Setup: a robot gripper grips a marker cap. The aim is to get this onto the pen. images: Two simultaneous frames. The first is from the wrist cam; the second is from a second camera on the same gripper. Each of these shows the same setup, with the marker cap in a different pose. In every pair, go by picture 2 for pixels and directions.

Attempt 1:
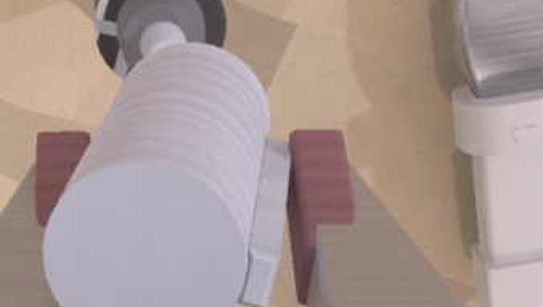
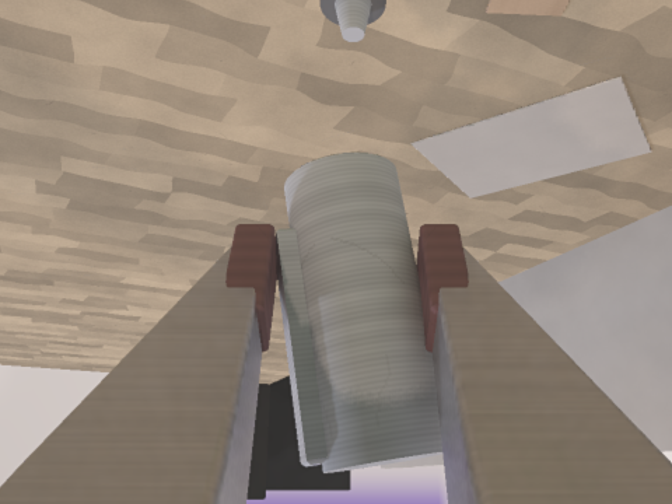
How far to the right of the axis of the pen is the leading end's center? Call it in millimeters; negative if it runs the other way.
-1.8

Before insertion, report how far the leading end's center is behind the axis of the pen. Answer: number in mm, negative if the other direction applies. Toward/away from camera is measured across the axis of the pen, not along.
-0.1
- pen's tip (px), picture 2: (353, 34)
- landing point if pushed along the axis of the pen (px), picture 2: (341, 34)

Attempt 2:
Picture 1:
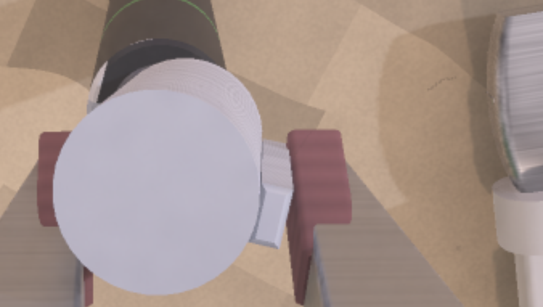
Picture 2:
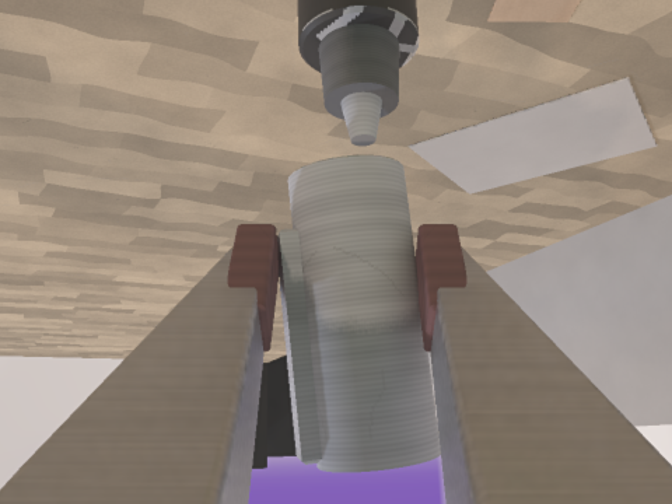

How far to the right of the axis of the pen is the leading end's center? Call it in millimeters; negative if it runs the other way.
-2.6

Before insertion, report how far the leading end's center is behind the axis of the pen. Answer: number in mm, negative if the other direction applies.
1.8
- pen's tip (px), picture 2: (363, 140)
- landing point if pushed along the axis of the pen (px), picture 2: (344, 147)
